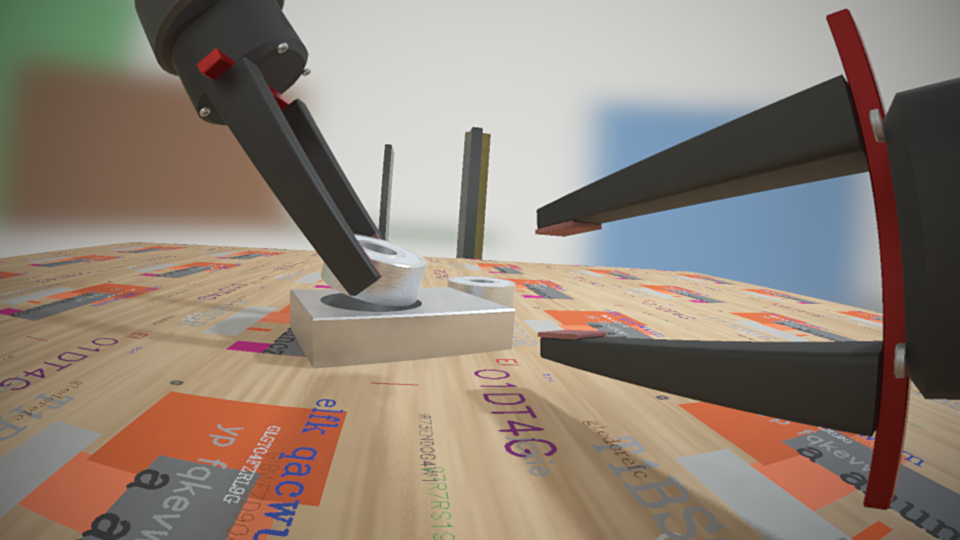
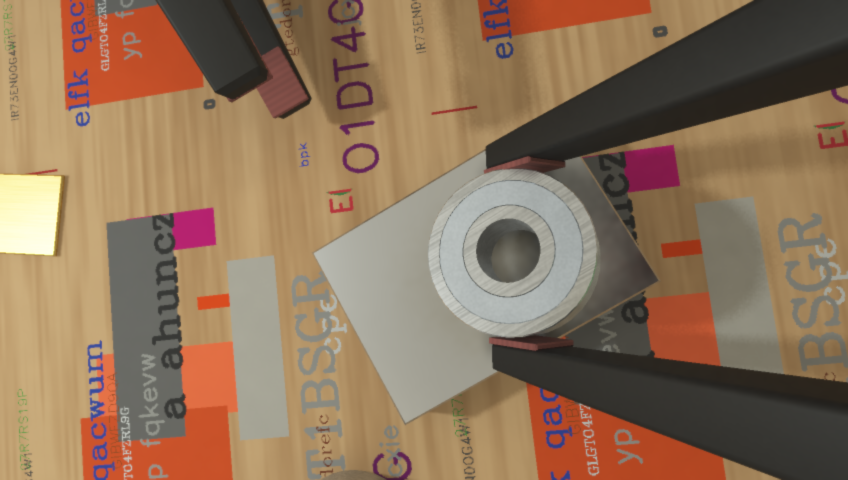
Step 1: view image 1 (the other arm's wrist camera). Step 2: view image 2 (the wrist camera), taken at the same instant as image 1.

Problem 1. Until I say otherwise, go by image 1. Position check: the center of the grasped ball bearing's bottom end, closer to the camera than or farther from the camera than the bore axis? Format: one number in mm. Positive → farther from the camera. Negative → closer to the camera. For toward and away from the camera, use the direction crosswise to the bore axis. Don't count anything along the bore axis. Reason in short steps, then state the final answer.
Leading end at (369, 285), bore at (371, 300)
Gap along the axis ≈ 5.8 mm
Pushed straight in, it lands at (368, 298)
Its miss has a component of 2.3 px farther from the camera
Scale that way ≈ 0.42 px/mm
Offset = 2.3 / 0.42 = 5.5 mm
Answer: 5.5
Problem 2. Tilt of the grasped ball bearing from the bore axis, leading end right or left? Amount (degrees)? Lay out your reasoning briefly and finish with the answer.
Leading end at (369, 285)
10 mm back along its center line: (374, 264)
If it were straight, that would be at (369, 262)
The difference has a component of 4.8 px right
At about 2.27 px/mm, that's 4.8 / 2.27 = 2.1 mm
Its upper end leans asin(2.1 / 10) = 12° that way, so its leading end points left
Answer: 12° left
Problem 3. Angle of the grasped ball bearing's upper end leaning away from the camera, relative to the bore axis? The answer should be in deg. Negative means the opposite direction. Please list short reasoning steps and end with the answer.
If it were straight, the grasped ball bearing would be seen about 81° from end-on
It's seen about 73° from end-on
Its upper end leans 81 - 73 = 8° closer to the camera, so its leading end points farther from the camera
Answer: -8
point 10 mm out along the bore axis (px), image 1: (371, 277)
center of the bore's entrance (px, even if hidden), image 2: (511, 242)
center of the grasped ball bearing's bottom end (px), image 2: (519, 258)
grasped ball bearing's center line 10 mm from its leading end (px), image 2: (513, 253)
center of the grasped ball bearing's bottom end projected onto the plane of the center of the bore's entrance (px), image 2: (518, 259)
